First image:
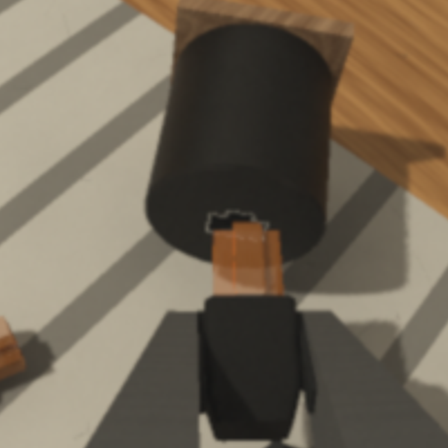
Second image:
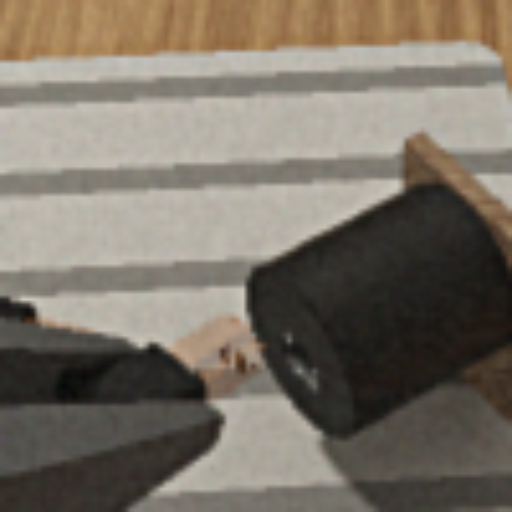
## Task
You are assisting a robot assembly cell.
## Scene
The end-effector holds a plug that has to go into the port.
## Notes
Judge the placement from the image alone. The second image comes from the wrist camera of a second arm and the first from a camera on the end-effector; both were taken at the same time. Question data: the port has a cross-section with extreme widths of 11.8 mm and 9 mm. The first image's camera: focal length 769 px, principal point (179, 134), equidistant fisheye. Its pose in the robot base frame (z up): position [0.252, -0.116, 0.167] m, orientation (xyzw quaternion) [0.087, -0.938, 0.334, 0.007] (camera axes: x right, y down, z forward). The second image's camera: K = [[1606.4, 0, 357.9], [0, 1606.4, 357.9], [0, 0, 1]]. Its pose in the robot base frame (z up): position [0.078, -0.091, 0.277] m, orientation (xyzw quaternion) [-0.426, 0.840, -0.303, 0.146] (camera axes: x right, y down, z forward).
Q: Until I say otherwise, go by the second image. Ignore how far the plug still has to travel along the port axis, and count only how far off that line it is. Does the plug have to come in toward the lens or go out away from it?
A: out

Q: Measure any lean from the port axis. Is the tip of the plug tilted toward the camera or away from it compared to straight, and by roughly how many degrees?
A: Away from the camera, 8°

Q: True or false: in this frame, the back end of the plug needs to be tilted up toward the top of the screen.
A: True

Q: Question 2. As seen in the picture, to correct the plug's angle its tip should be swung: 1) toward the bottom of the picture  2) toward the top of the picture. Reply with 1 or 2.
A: 1

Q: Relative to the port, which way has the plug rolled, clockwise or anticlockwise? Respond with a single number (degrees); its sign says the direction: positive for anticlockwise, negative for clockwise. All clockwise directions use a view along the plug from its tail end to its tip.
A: 5
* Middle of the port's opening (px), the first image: (236, 227)
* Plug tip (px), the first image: (245, 240)
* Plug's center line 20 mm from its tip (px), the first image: (249, 336)
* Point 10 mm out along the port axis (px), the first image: (231, 268)
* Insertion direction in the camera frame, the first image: [0.16, -0.76, 0.63]
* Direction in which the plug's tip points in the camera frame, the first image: [0.01, -0.73, 0.68]
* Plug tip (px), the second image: (243, 341)
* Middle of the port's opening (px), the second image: (299, 362)
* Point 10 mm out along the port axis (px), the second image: (257, 385)
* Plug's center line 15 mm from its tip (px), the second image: (181, 381)
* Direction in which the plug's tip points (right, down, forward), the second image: [0.71, -0.49, 0.51]
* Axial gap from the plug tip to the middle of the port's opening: 0.0131 m
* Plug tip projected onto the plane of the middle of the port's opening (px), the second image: (300, 310)
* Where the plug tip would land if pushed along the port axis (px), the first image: (252, 183)
